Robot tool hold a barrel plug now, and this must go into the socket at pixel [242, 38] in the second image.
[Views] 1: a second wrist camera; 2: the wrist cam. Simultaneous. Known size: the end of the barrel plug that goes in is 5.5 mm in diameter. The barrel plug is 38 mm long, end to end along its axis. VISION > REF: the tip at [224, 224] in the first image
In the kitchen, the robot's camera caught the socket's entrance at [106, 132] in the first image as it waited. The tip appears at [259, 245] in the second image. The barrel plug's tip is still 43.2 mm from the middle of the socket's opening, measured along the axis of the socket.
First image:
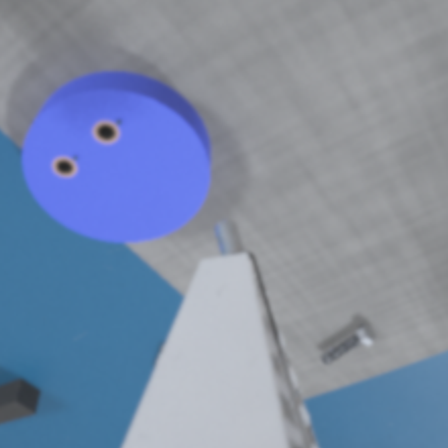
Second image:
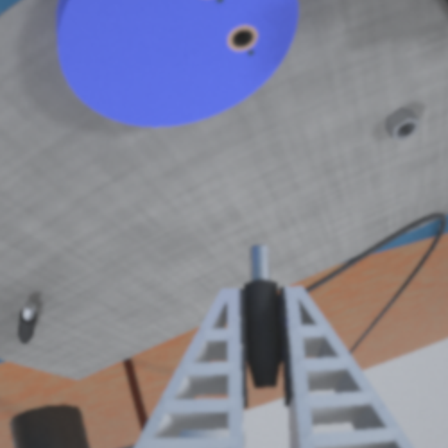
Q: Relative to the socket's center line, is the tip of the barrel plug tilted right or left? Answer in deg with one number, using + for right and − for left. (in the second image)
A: 18.6
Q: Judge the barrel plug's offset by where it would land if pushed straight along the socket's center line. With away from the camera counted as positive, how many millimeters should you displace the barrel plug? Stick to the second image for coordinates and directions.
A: -32 mm
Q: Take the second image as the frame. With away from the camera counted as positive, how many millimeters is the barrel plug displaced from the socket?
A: 32 mm
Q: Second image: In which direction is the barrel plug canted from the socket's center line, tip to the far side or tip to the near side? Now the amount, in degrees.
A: Near side, 5.3 degrees
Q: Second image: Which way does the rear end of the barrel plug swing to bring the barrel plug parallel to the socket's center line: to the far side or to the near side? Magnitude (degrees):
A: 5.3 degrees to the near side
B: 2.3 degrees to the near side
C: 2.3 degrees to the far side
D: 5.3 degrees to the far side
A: A
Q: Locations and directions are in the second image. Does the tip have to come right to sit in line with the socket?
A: Yes
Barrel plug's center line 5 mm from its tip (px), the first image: [229, 241]
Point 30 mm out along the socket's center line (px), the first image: [86, 192]
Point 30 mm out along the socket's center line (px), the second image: [283, 107]
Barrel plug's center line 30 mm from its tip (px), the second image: [264, 356]
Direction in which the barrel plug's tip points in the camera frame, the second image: [-0.04, -0.97, 0.23]
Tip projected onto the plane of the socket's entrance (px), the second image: [214, 136]
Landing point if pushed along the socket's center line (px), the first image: [226, 129]
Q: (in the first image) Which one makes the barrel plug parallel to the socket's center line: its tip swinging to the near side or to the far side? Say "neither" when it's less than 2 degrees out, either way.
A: Far side
